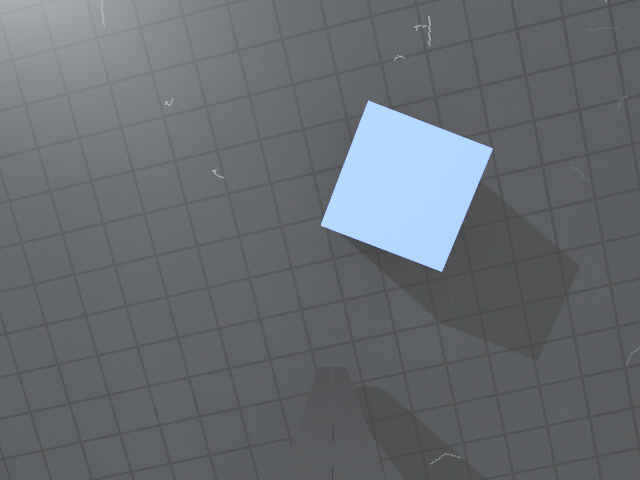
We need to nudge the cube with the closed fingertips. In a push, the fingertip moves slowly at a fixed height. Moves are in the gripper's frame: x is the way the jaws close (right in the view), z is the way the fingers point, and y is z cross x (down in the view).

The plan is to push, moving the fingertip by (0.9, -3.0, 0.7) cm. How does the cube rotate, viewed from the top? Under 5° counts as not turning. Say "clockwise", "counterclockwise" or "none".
none
